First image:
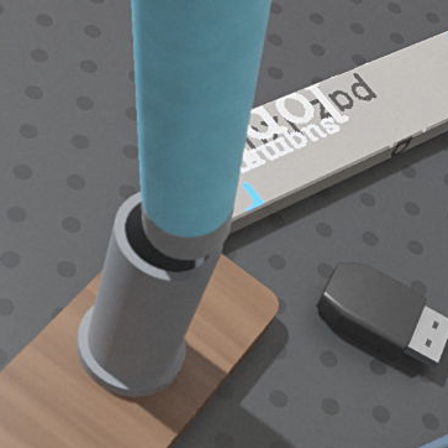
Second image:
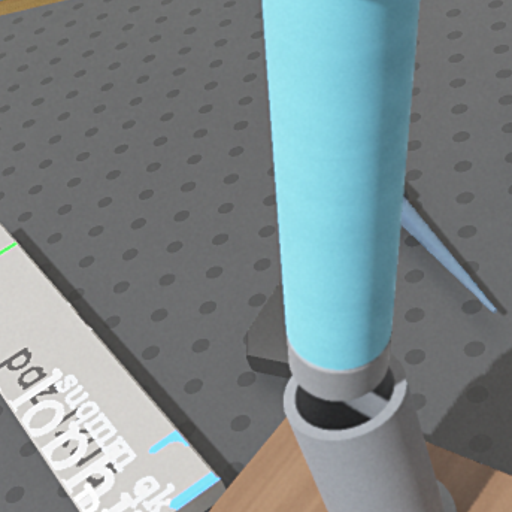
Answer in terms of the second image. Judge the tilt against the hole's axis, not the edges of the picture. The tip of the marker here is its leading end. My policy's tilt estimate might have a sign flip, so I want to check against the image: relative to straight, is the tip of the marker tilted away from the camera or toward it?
The tip is tilted away from the camera.
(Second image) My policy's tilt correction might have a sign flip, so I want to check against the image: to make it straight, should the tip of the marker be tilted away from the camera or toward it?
The tip should be tilted toward the camera.
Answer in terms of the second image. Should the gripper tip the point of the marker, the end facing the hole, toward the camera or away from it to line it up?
Toward the camera
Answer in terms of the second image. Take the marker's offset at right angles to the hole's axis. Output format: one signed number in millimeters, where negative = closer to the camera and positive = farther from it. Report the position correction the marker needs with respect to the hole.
-2.0
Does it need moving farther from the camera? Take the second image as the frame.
No.
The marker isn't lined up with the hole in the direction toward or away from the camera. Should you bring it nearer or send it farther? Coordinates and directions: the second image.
Nearer
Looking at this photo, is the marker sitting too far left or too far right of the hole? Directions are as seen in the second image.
It's sitting too far right.
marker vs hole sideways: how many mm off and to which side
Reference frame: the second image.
0.8 mm, right
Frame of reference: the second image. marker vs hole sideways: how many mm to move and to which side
0.8 mm, left
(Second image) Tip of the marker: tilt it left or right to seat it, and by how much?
Right by 10.3°
